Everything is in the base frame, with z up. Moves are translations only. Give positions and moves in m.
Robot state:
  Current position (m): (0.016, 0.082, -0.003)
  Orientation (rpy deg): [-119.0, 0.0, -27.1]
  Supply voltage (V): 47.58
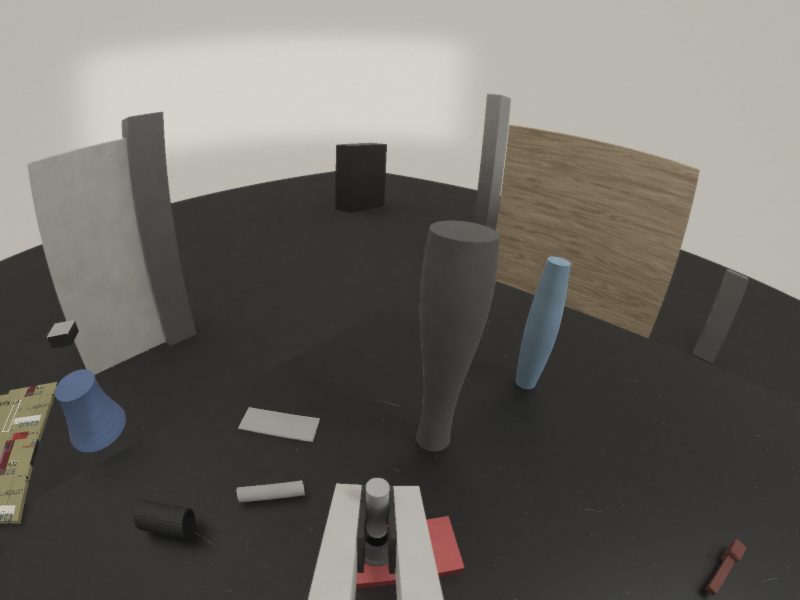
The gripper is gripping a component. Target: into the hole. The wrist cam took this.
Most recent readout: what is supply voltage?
47.58 V
